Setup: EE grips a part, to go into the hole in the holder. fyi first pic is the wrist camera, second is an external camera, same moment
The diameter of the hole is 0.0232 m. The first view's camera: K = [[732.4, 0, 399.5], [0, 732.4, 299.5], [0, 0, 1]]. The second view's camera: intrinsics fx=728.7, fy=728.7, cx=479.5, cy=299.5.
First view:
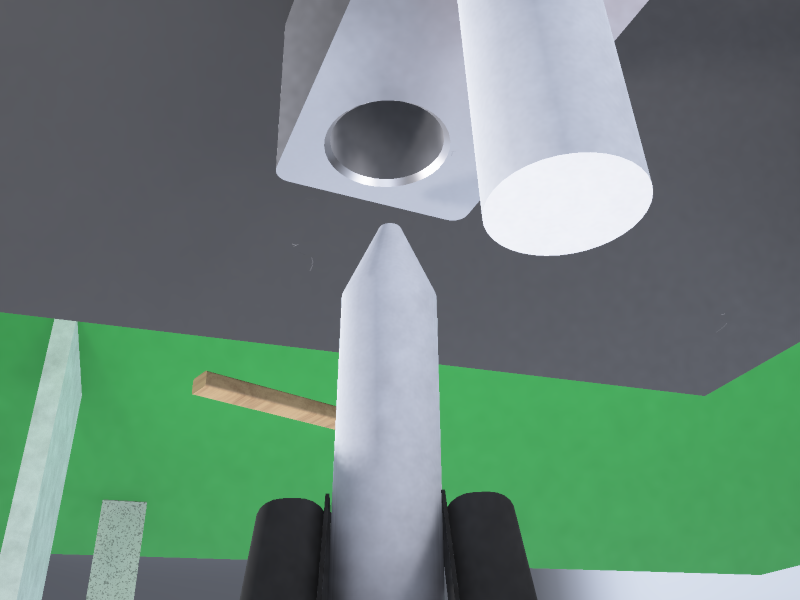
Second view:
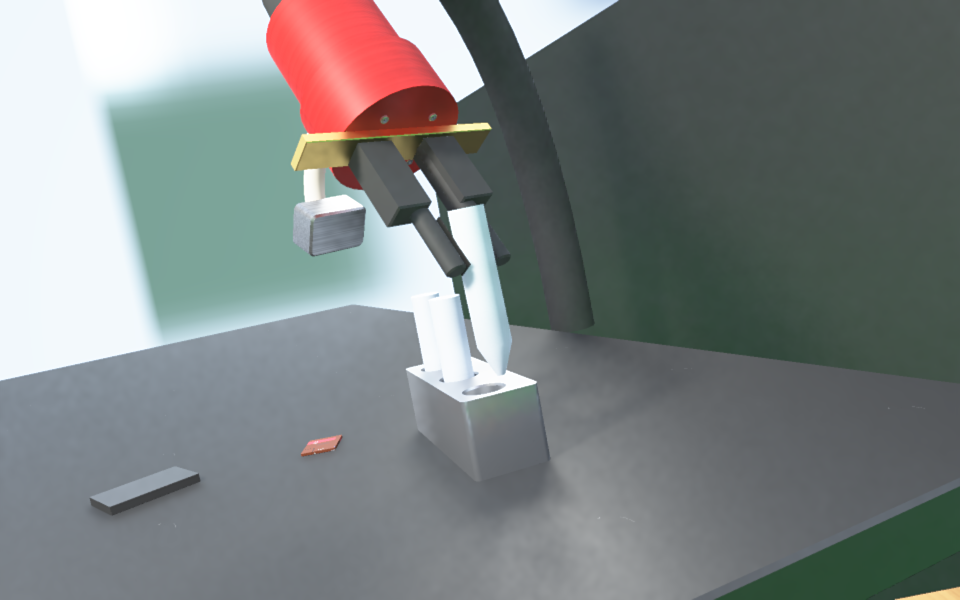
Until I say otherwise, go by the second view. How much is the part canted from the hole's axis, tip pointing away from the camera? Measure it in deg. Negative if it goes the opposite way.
+1
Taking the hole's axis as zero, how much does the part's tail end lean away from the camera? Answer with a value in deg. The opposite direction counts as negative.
-1
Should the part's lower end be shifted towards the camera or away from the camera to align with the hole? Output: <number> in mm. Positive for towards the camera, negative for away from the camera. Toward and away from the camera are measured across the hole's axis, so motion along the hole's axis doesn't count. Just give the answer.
-12
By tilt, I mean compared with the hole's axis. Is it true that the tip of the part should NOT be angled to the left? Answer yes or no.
no
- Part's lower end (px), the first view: (390, 229)
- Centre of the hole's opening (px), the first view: (387, 146)
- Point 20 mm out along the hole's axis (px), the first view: (390, 226)
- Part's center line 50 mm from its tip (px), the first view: (387, 453)
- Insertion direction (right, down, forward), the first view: [-0.04, -0.86, 0.50]
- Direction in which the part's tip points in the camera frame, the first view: [0.00, -0.86, 0.50]
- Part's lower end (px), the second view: (501, 374)
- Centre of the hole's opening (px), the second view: (484, 388)
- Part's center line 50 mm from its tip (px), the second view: (482, 285)
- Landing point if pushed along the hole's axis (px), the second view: (504, 390)
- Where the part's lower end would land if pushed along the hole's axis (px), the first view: (388, 197)
